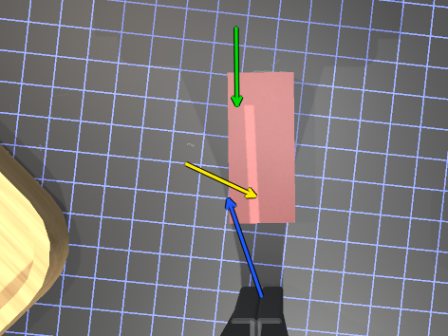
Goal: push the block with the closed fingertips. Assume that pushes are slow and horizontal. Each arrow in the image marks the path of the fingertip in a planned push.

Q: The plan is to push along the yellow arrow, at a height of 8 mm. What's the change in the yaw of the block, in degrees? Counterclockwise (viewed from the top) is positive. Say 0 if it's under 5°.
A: 32
